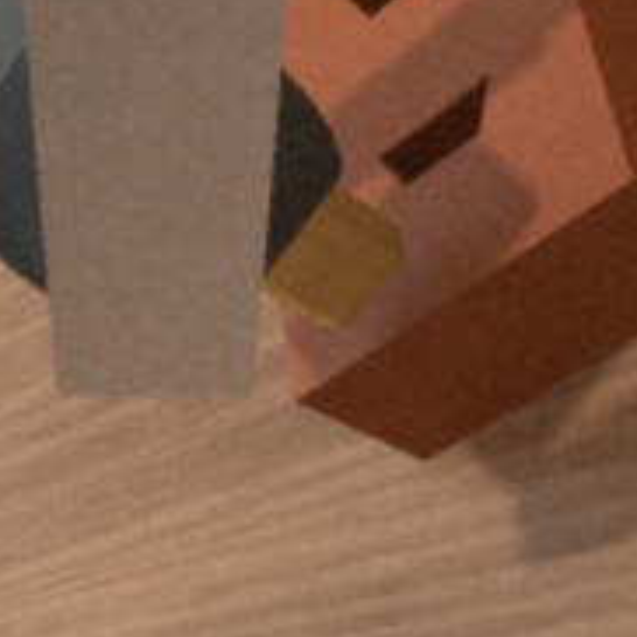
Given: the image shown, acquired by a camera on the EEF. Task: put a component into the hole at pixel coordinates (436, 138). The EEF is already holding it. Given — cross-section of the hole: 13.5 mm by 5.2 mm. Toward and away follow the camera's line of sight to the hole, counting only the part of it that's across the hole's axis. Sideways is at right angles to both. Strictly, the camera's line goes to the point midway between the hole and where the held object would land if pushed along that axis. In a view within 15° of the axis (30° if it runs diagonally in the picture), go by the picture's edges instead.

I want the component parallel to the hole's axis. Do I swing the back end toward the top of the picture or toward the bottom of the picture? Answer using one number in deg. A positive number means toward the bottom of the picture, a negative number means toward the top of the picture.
2
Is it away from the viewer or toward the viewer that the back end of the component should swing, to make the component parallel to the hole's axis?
toward
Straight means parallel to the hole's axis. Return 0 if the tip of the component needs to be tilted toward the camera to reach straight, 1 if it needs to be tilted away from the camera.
1
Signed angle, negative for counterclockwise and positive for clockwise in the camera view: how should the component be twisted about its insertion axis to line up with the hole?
25°
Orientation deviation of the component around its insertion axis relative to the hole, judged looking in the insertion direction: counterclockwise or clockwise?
counterclockwise
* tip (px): (368, 285)
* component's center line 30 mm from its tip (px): (108, 129)
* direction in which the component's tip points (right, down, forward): [0.75, 0.37, 0.55]
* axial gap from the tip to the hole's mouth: 3 mm
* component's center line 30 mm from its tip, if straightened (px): (107, 145)
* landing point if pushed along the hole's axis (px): (392, 298)
